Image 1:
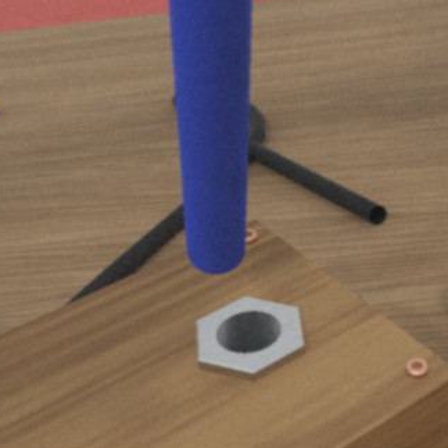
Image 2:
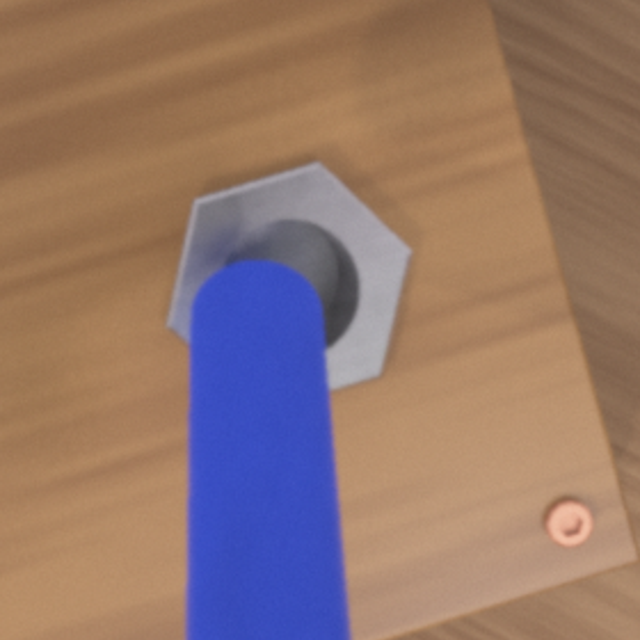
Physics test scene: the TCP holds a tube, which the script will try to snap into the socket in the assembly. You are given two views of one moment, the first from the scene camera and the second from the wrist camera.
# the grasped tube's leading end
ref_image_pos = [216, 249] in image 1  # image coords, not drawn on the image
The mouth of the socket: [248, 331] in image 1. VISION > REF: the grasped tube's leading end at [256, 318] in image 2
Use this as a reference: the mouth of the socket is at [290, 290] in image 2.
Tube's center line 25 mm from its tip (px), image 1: [214, 171]
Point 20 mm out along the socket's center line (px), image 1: [236, 243]
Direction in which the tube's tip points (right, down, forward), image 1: [-0.19, 0.48, 0.86]
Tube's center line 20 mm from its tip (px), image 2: [262, 474]
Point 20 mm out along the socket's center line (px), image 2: [305, 305]
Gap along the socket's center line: 0.021 m
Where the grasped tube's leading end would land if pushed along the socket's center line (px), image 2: [246, 300]
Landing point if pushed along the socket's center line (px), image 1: [230, 340]
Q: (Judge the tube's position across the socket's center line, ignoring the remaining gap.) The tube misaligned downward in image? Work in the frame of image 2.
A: Yes
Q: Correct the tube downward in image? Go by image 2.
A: No
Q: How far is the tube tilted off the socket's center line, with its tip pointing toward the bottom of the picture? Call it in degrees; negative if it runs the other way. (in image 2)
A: -27
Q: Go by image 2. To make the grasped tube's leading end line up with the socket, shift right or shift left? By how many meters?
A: 0.004 m right
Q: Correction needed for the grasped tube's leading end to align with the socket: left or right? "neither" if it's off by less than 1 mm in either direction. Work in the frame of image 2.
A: Right
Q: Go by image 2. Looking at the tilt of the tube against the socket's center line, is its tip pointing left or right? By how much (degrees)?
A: 1° right
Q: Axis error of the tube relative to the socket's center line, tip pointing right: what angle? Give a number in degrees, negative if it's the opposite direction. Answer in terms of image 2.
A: 1
